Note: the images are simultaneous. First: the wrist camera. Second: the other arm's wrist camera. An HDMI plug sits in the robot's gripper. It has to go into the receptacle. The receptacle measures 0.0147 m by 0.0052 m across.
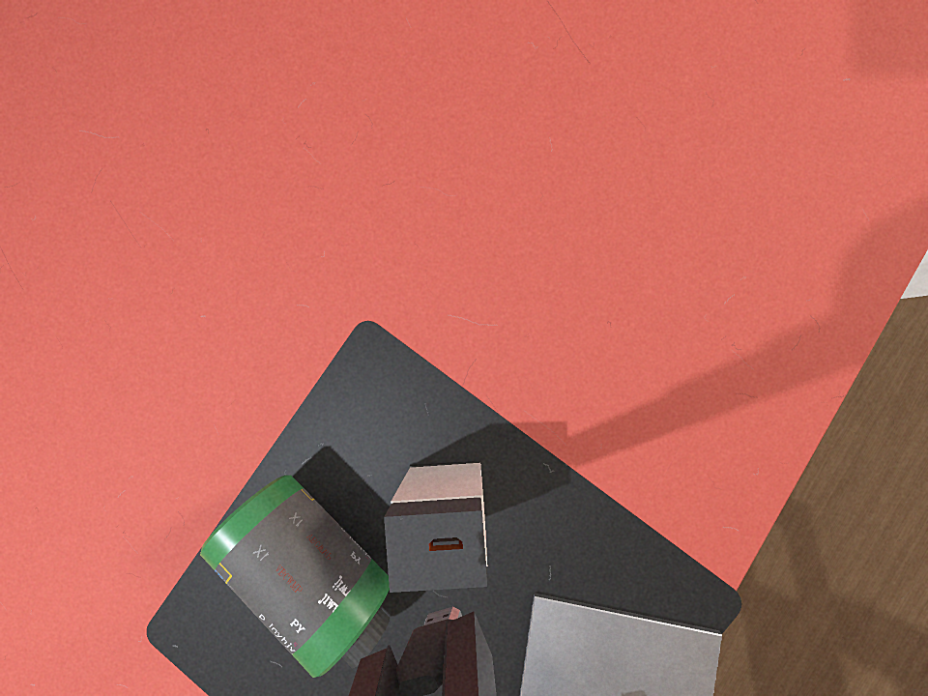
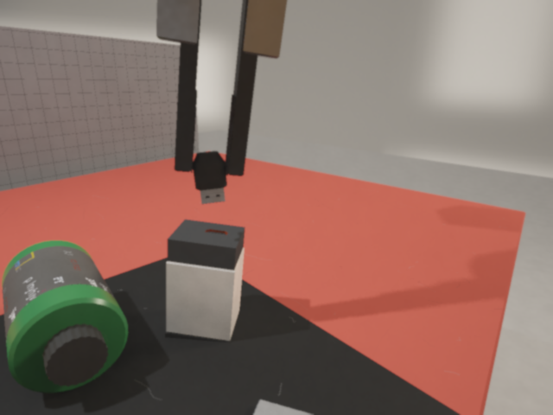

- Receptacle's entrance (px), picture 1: (445, 544)
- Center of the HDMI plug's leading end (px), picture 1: (443, 615)
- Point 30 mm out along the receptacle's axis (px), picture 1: (439, 586)
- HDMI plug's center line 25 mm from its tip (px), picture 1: (423, 673)
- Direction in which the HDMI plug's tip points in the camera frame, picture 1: [0.19, -0.01, 0.98]
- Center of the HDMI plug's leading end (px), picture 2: (213, 202)
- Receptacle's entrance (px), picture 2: (216, 231)
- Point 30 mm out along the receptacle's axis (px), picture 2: (219, 188)
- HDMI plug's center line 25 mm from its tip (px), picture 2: (208, 160)
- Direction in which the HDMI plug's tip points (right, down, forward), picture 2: [0.06, 0.94, 0.34]
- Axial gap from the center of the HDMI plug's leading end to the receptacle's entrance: 25.5 mm
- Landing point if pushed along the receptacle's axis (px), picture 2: (211, 240)
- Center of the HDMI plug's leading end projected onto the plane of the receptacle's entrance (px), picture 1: (448, 574)
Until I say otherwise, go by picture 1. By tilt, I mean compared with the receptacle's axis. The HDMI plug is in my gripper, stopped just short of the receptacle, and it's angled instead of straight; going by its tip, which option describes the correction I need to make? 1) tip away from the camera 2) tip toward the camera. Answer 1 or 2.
1
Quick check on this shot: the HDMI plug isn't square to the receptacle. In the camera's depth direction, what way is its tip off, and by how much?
Toward the camera, 2°
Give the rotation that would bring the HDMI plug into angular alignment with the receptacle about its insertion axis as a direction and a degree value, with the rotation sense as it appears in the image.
clockwise 18 deg
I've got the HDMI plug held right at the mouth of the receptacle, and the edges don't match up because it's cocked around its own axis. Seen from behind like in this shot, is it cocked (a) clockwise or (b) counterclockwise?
b
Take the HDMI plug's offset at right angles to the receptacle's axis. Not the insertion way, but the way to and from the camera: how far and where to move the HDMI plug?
13.0 mm closer to the camera
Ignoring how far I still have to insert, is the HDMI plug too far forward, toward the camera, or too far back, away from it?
It's too far back.
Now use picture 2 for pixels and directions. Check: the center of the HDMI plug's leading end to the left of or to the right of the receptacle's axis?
Left
